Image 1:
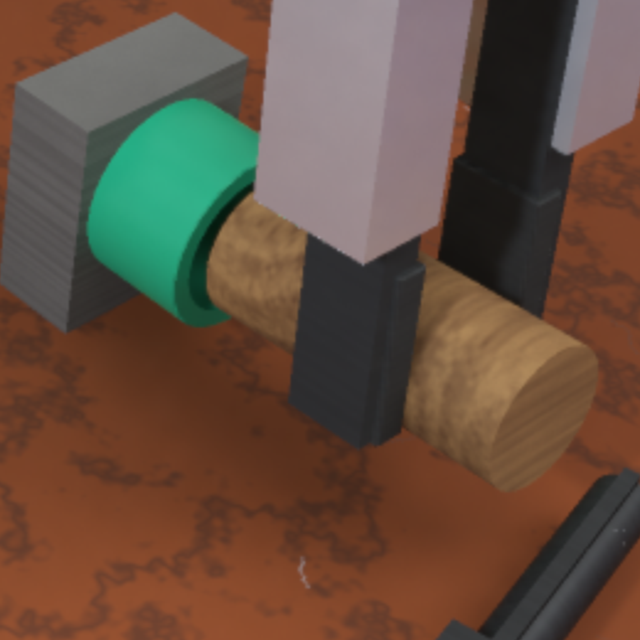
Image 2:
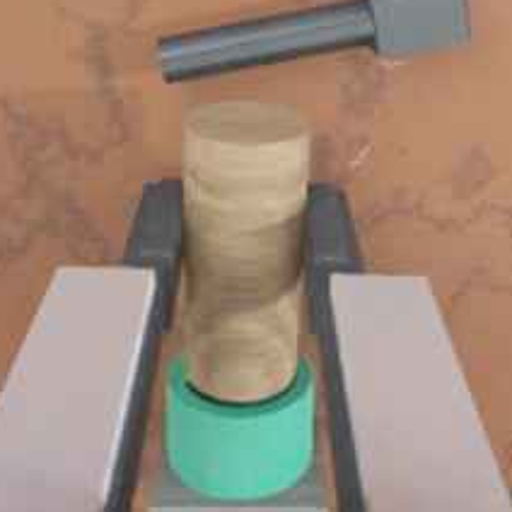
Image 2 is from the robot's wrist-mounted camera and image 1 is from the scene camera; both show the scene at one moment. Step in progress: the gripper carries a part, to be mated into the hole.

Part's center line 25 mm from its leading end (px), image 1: [350, 300]
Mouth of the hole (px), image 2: [240, 372]
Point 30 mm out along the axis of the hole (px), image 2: [239, 278]
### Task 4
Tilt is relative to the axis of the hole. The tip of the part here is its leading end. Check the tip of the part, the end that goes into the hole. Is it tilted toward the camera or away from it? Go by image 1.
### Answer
Away from it
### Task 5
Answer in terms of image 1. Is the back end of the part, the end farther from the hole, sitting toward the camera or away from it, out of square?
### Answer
Toward the camera
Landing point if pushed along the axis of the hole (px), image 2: [239, 376]
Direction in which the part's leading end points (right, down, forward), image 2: [-0.03, 0.93, 0.37]
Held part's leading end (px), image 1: [260, 245]
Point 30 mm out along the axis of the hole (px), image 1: [352, 317]
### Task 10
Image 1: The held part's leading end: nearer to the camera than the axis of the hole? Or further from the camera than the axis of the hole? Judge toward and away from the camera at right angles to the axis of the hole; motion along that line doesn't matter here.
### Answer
Nearer
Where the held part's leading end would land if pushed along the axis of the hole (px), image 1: [245, 235]
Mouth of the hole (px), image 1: [244, 243]
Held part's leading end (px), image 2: [239, 363]
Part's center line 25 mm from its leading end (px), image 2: [242, 287]
